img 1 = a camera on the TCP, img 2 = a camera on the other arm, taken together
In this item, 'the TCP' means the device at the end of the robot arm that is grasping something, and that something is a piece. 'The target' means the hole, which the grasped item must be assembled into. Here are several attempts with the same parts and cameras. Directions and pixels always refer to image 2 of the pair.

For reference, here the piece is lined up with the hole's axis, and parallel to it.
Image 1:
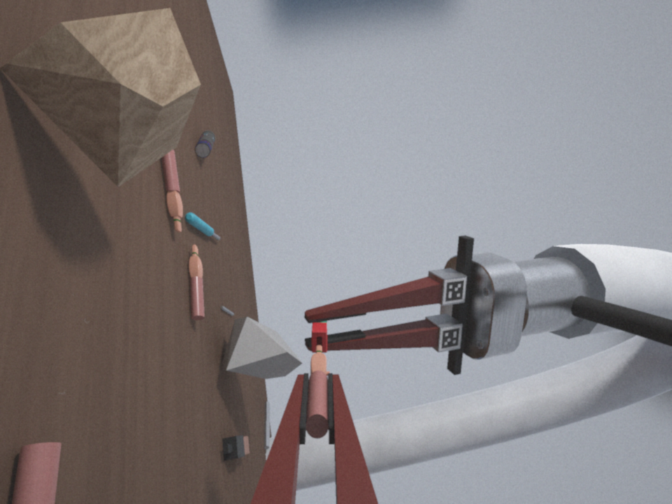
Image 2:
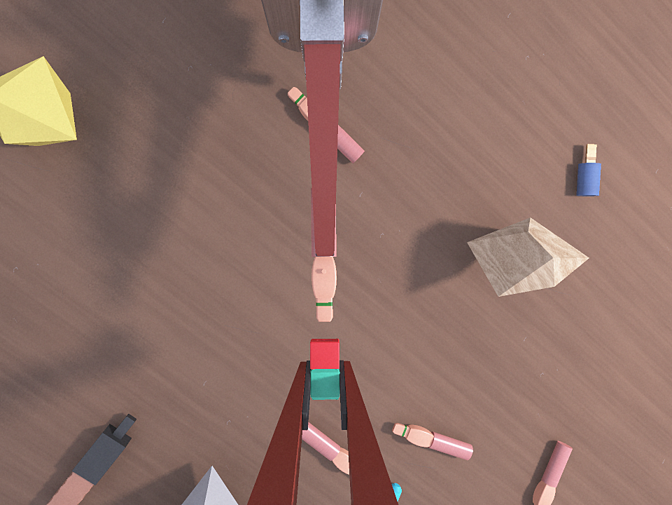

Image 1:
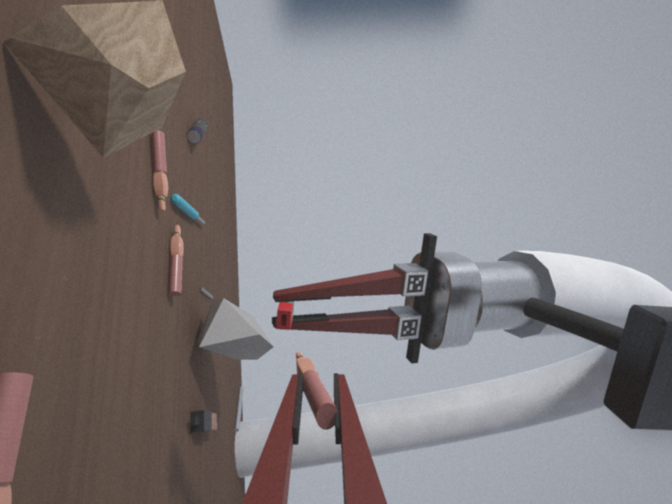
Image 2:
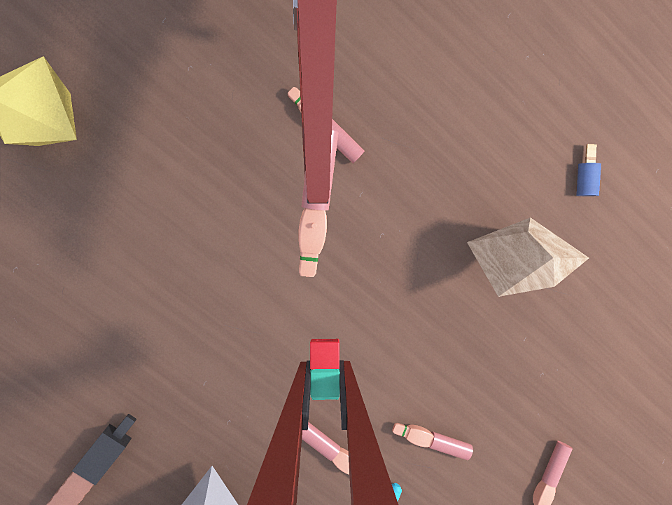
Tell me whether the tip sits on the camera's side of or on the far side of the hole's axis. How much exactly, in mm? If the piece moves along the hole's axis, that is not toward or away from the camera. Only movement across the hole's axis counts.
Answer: 10 mm to the camera's side

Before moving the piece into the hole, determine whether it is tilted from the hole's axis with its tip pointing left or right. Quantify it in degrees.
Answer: 7 degrees left

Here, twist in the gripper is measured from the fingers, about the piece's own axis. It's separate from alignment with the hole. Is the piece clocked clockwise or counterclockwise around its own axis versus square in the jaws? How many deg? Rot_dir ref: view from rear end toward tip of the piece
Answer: 3 degrees counterclockwise
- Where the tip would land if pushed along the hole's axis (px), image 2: (307, 345)

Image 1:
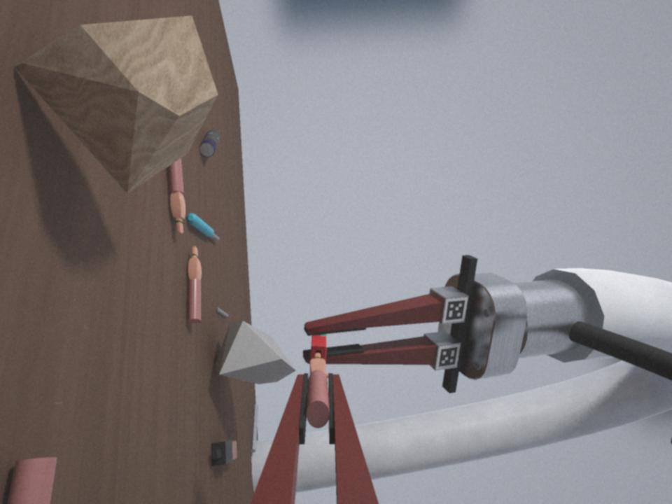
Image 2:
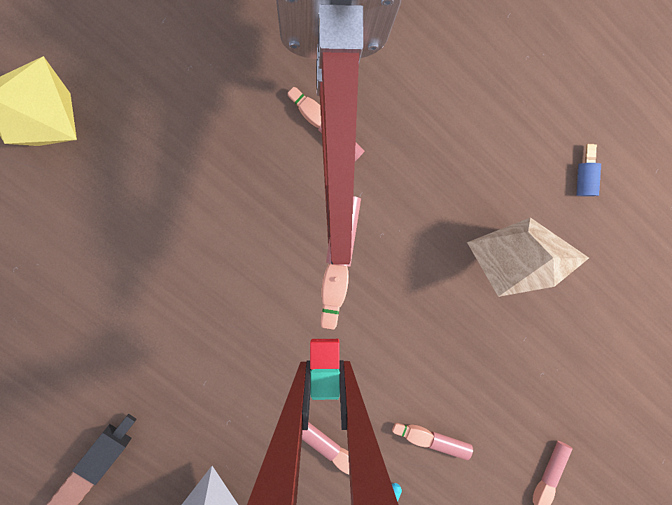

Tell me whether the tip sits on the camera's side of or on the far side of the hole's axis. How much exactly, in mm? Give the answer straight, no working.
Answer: 0 mm

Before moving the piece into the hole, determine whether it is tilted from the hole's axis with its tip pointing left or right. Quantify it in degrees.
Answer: 10 degrees left

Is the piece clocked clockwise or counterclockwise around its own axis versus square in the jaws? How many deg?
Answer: 0 degrees
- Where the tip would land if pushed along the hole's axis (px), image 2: (328, 340)

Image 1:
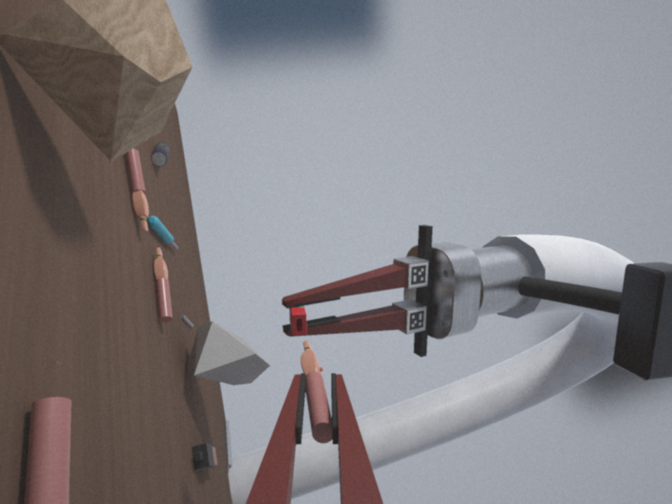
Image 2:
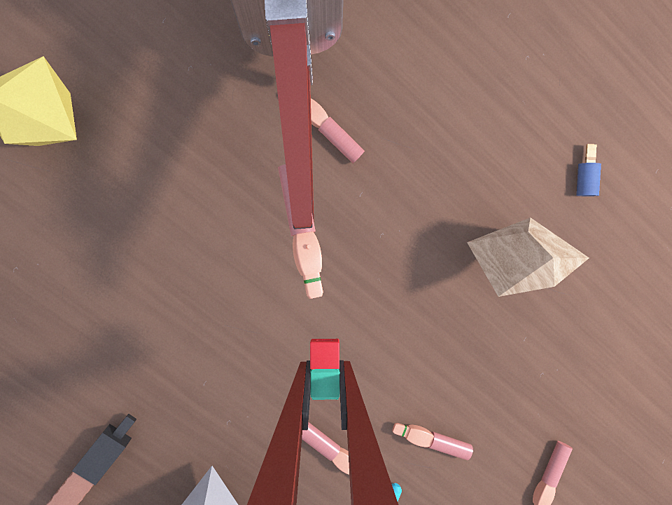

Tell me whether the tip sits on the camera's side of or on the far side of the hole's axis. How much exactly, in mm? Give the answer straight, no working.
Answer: 2 mm to the camera's side

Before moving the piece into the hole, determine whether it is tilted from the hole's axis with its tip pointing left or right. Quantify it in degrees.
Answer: 10 degrees right

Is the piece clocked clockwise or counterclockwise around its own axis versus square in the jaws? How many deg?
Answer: 17 degrees counterclockwise
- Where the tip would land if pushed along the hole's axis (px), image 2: (316, 341)

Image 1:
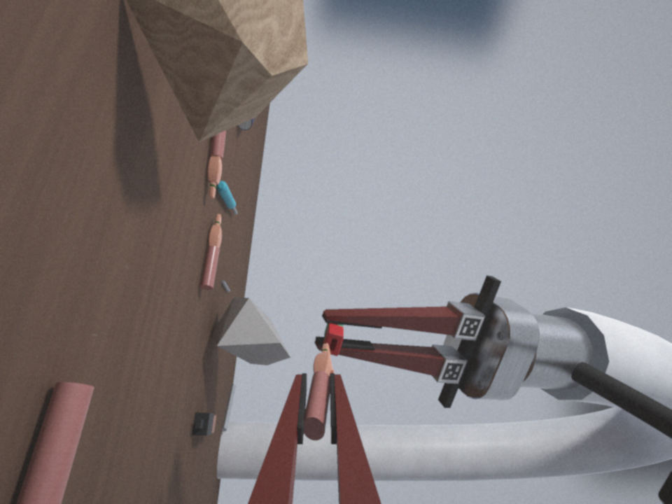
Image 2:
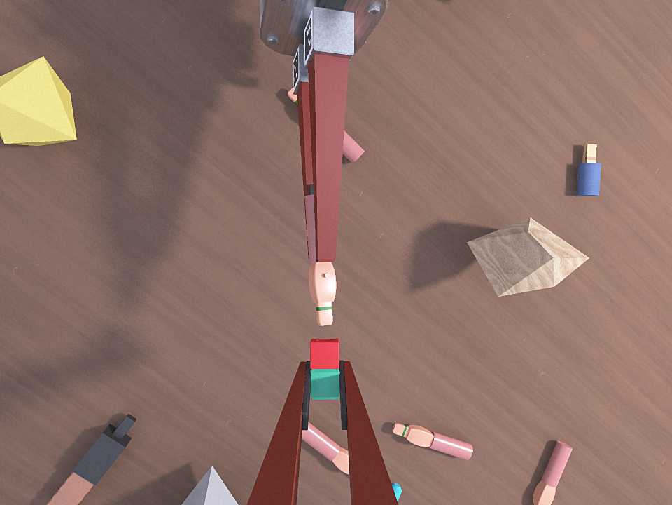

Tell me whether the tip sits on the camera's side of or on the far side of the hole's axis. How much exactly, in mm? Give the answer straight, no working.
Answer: 3 mm to the far side

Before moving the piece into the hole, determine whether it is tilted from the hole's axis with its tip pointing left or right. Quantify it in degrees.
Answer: 3 degrees right

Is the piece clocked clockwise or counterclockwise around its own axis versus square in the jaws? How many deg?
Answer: 11 degrees counterclockwise
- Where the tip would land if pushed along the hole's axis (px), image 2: (325, 338)
